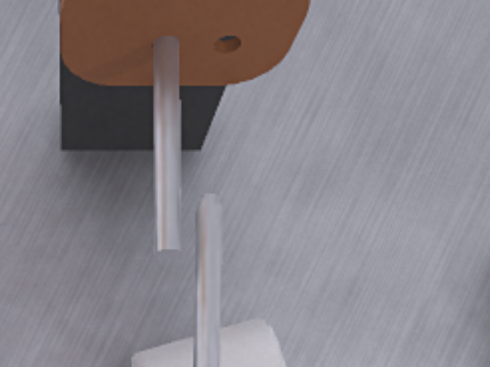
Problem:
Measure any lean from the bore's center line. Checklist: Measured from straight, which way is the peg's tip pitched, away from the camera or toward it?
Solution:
The tip is pitched 9° toward the camera.
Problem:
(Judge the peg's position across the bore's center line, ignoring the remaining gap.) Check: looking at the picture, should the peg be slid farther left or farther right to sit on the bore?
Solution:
Farther right
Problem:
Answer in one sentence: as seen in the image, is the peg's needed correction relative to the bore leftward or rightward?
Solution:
Its needed correction is rightward.
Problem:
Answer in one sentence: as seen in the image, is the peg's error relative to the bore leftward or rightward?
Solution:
Its error is leftward.
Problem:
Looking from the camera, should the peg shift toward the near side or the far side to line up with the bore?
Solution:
Far side
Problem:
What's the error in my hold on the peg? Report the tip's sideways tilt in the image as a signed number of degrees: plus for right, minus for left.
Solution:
2°
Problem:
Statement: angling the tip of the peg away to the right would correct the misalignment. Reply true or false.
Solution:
false
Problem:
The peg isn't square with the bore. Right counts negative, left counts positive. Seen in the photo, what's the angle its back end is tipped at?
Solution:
2°
